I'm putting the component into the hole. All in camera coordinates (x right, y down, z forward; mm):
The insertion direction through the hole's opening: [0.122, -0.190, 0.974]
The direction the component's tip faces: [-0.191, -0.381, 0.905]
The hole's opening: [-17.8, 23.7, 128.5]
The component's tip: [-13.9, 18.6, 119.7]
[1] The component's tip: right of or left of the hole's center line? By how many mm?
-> 4.7 mm right
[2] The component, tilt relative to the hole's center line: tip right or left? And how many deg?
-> 18 degrees left
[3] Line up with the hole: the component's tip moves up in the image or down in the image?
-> Down
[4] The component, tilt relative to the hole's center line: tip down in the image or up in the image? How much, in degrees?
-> 12 degrees up
